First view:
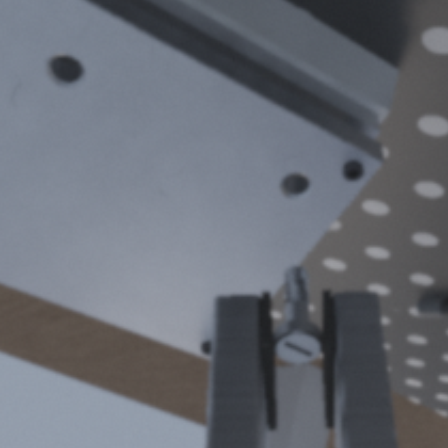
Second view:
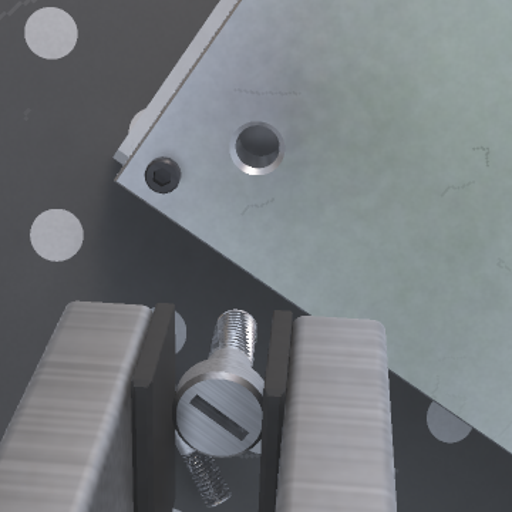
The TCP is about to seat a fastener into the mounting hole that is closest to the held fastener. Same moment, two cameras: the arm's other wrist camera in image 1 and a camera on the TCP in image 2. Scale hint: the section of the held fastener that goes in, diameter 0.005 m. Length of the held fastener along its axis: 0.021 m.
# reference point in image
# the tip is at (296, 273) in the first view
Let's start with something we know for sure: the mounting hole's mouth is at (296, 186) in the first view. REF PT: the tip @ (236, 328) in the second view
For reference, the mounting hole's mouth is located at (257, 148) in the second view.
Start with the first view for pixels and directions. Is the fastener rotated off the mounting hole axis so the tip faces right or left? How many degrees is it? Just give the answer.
Right, 1°
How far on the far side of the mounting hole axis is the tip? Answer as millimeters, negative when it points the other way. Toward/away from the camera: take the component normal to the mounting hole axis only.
-10
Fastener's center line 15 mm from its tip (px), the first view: (297, 326)
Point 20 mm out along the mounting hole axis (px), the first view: (299, 242)
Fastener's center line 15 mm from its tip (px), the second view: (224, 389)
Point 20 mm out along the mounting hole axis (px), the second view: (245, 189)
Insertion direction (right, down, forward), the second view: [0.11, -0.35, 0.93]
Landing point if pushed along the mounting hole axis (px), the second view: (261, 214)
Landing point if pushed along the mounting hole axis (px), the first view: (291, 151)
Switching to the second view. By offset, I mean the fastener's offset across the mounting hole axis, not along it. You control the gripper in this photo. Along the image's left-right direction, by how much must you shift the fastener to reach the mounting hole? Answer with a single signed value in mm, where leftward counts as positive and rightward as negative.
+3 mm
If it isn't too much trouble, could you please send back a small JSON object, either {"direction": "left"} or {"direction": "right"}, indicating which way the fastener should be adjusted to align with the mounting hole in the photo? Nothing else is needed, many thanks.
{"direction": "left"}
